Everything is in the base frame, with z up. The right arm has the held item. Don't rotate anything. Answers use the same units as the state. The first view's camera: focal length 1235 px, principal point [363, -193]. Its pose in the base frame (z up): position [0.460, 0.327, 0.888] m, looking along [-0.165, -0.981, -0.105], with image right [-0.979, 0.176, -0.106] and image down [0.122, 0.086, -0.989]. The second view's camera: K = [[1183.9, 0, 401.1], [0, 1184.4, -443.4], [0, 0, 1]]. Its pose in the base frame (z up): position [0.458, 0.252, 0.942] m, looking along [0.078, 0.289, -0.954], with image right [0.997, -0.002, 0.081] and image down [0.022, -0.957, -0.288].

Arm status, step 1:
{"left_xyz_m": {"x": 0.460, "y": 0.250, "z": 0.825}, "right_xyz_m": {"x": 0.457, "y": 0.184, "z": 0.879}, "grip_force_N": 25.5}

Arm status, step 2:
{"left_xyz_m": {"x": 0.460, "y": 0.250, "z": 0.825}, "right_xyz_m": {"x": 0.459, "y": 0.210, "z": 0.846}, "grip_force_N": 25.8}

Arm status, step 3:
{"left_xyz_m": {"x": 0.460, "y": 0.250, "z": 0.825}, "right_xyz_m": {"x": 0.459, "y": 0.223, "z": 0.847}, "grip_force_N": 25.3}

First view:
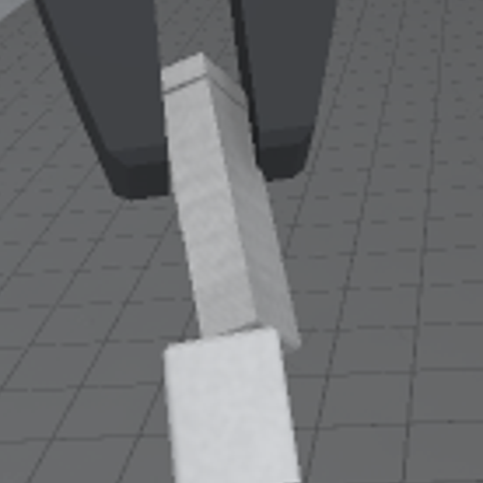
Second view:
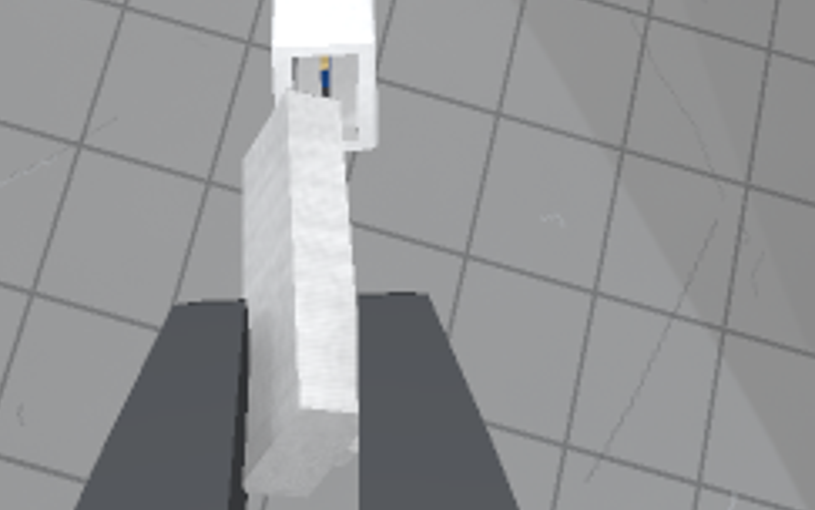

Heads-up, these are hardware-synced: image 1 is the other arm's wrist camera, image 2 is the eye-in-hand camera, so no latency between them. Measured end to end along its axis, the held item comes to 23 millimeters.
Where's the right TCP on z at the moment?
0.847

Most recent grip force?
25.3 N

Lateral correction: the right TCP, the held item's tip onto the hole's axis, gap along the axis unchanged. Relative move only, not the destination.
{"x": 0.003, "y": 0.002, "z": 0.001}
